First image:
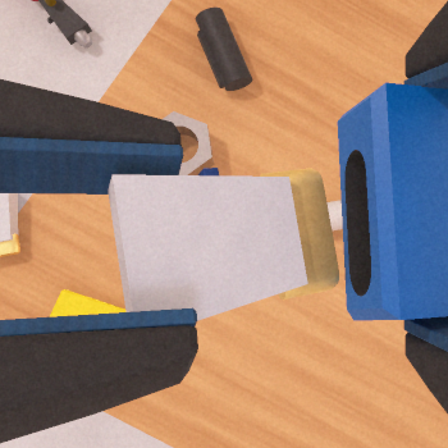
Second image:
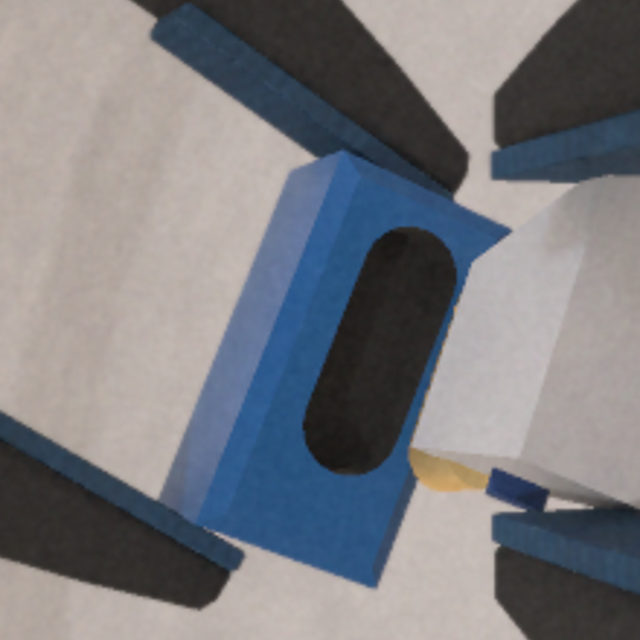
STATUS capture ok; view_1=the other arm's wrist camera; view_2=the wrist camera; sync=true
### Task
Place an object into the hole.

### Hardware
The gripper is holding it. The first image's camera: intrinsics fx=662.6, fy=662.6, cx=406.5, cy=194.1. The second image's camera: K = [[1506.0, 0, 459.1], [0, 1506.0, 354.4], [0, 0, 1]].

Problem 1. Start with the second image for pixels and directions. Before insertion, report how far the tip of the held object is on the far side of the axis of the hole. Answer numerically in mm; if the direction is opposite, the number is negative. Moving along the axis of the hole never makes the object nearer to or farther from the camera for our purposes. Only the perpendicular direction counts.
7.1

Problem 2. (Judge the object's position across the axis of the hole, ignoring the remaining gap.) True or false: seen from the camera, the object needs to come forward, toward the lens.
True

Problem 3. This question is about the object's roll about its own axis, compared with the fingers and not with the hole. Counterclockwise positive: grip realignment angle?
+23°

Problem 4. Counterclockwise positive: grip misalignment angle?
-23°

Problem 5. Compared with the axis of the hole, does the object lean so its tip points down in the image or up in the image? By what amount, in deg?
Down, 8 degrees

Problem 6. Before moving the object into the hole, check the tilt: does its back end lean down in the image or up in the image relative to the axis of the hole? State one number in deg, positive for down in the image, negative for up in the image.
-8

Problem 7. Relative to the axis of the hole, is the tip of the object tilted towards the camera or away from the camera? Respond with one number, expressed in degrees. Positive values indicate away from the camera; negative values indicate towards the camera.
-3

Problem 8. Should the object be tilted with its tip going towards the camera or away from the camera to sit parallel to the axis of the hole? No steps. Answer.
Away

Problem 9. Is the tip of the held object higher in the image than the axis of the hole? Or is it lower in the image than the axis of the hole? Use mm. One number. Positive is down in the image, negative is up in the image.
2.3

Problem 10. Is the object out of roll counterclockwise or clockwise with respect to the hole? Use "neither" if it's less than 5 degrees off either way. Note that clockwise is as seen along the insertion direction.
neither
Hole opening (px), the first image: (357, 222)
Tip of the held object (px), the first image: (325, 227)
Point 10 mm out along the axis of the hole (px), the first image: (298, 222)
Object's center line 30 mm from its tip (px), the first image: (138, 257)
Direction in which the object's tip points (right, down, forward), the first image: [0.88, -0.13, 0.46]
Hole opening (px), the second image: (381, 350)
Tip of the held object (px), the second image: (462, 381)
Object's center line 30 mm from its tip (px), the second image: (631, 344)
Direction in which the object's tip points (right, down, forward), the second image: [-0.41, 0.11, 0.90]
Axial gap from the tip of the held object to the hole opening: 2.9 mm
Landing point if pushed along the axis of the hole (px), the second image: (451, 380)
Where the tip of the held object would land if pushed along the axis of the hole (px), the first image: (340, 227)

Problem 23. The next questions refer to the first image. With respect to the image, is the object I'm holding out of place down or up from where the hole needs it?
down

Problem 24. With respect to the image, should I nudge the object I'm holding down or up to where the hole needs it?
up
